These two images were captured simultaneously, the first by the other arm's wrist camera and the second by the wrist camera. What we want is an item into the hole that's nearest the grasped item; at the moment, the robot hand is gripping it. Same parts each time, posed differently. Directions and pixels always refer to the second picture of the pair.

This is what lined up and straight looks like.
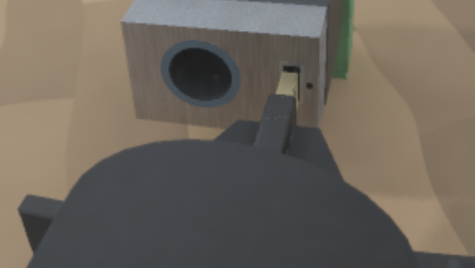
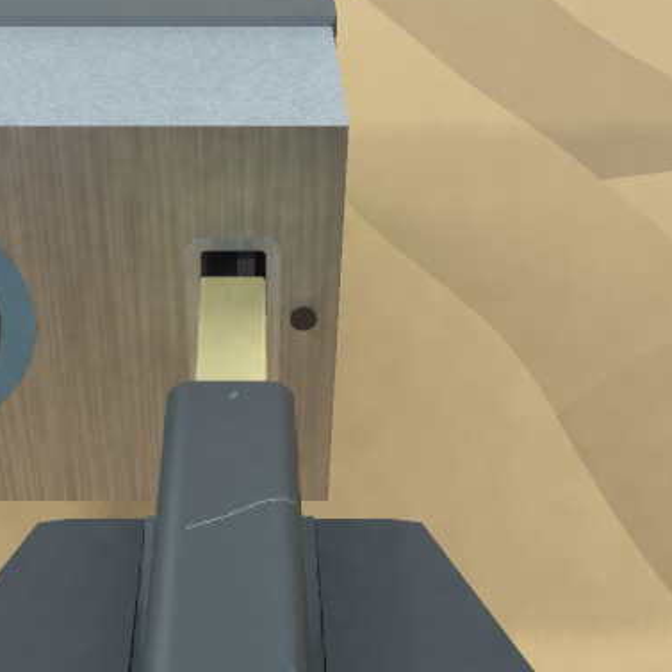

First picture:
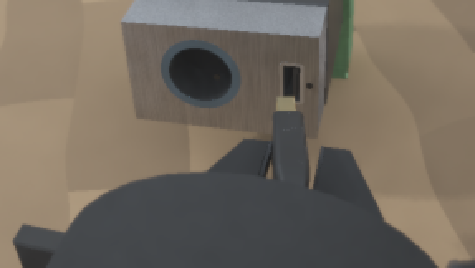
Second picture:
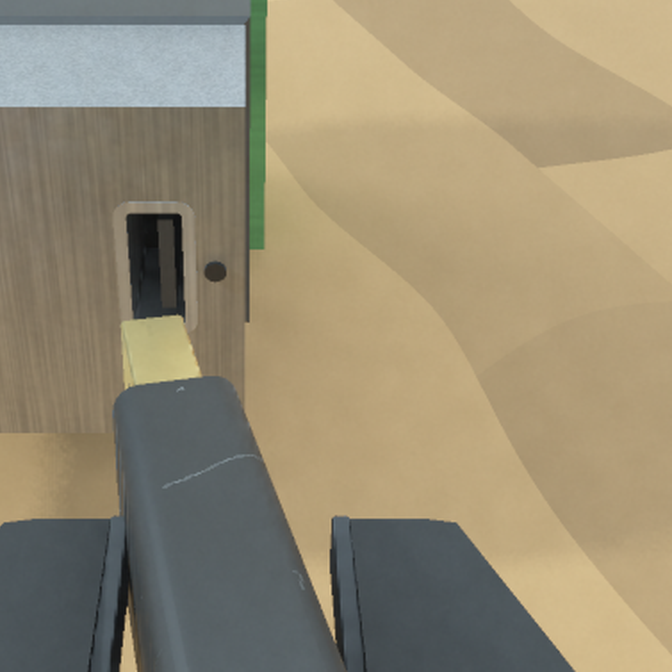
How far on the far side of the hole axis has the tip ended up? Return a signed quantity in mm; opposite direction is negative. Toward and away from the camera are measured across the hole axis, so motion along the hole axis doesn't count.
-1.9
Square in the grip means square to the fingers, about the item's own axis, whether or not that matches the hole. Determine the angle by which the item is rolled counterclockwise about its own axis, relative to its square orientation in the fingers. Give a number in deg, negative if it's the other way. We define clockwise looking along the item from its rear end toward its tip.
1.4
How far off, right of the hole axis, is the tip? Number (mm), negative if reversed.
1.0
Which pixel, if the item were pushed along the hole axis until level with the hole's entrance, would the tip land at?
(169, 254)

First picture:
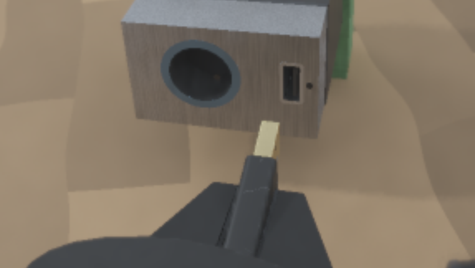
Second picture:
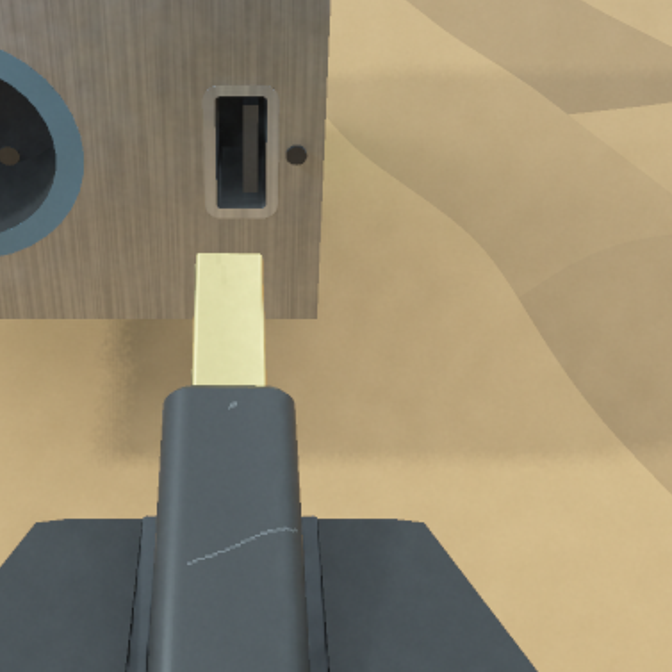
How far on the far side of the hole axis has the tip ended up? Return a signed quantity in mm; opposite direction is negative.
-2.9
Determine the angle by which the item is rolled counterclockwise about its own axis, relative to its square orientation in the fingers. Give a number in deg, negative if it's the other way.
-1.4
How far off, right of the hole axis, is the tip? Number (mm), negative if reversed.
-0.9
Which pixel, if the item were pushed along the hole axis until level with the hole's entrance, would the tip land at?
(232, 127)

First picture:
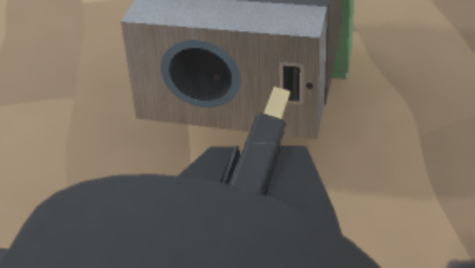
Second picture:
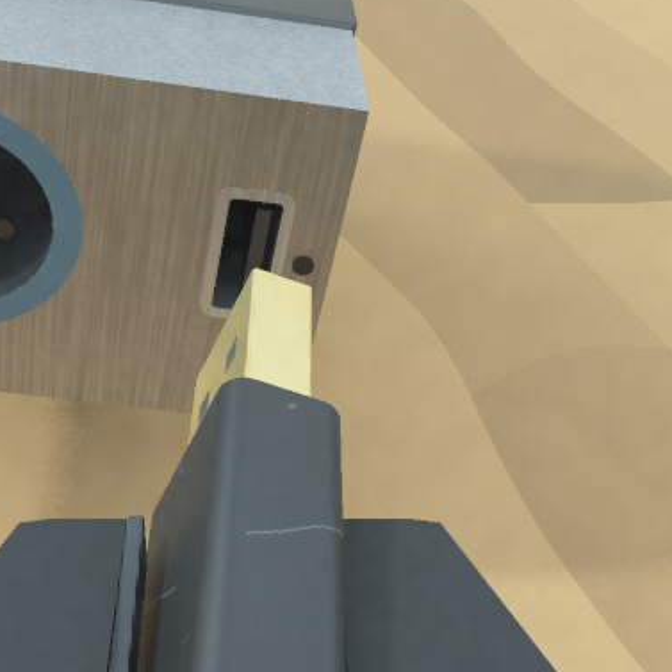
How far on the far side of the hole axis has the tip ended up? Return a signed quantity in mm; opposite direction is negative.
-6.5
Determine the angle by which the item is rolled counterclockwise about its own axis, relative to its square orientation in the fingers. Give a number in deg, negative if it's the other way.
-21.2
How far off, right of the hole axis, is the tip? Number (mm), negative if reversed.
0.4
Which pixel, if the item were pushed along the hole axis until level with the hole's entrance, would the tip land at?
(251, 196)
